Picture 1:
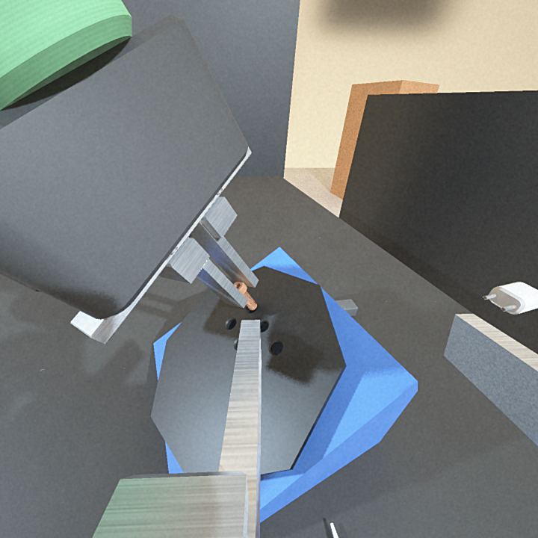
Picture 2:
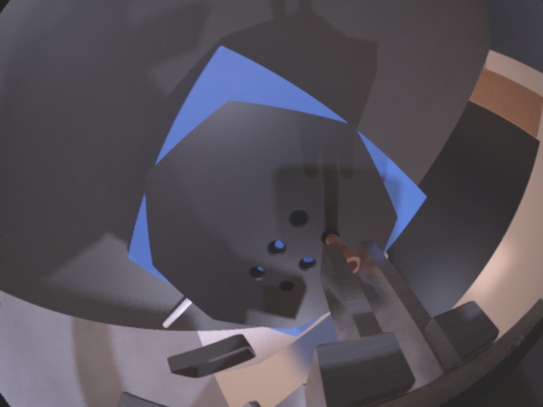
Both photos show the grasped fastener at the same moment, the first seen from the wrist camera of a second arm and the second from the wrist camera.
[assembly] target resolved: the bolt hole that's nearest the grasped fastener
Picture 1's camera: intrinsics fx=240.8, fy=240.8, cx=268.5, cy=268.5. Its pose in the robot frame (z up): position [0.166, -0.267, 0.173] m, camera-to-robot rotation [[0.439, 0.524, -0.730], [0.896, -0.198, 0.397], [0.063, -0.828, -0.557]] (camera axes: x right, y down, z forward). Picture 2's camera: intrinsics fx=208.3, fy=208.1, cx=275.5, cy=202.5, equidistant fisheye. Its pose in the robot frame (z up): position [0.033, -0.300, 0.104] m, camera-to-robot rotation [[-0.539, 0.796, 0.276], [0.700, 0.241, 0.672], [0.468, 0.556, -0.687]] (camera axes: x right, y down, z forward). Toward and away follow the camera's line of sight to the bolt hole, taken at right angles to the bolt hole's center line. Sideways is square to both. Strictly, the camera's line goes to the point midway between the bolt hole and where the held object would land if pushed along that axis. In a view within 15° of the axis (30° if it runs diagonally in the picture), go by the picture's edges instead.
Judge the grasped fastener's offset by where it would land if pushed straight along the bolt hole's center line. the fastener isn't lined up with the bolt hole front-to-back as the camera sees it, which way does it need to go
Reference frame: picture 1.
back, away from the camera
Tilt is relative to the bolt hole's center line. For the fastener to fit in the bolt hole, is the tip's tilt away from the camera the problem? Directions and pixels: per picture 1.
No
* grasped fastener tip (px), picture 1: (253, 306)
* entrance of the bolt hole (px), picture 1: (251, 307)
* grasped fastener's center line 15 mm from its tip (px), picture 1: (242, 293)
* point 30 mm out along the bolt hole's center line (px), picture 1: (227, 282)
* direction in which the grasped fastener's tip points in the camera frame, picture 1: [0.42, 0.67, 0.61]
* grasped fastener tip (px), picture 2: (331, 239)
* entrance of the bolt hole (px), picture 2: (330, 236)
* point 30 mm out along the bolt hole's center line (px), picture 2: (352, 279)
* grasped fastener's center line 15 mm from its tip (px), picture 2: (344, 256)
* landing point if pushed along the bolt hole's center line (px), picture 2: (331, 239)
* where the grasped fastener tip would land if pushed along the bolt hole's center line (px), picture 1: (253, 307)
